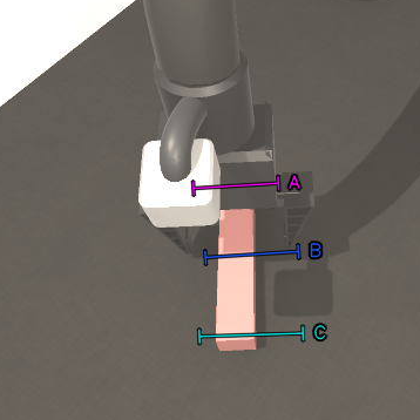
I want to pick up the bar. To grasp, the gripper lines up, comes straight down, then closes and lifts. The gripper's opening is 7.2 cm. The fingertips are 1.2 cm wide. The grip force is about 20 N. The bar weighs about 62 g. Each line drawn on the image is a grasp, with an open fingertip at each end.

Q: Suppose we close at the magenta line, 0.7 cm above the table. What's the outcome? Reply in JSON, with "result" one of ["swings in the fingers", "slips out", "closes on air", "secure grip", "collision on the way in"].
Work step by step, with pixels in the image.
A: Open fingertips: [193, 188] and [278, 183]
Way in: clear.
Between the pads: nothing. They close 0.4 cm to the side of it.
Answer: {"result": "closes on air"}
